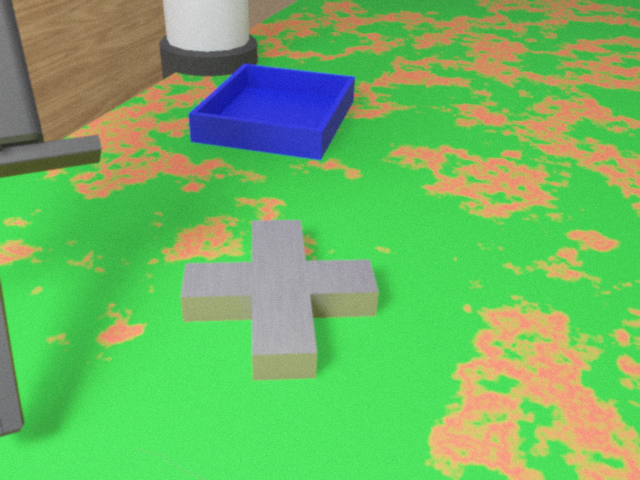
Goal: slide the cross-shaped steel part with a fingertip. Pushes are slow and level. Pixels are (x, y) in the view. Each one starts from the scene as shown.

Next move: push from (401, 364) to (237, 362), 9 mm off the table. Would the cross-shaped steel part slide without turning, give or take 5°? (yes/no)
no

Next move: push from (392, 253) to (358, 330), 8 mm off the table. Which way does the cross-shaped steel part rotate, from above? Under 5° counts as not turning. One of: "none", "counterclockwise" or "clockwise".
clockwise

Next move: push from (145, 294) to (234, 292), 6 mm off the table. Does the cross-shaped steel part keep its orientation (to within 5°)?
Yes
